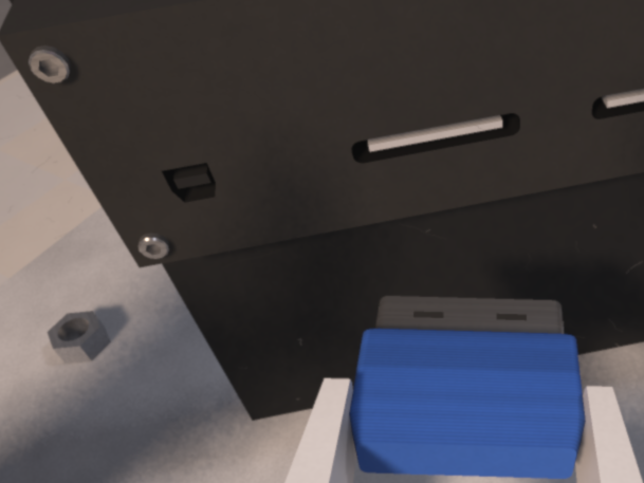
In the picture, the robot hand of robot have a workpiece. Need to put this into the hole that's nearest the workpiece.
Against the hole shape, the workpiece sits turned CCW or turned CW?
CW
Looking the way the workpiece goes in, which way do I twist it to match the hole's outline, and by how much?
Counterclockwise, 6°
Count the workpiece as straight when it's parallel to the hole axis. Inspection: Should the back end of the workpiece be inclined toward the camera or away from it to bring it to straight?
The back end should be inclined 6° away from the camera.
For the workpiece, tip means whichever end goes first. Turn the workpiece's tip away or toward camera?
toward
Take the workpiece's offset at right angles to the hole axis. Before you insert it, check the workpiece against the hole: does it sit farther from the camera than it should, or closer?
Farther
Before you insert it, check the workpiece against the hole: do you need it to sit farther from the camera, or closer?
Closer
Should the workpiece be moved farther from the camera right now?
No
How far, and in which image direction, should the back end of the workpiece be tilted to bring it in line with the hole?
11° to the right
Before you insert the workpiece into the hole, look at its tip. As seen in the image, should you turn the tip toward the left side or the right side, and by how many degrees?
The left side, 11 degrees
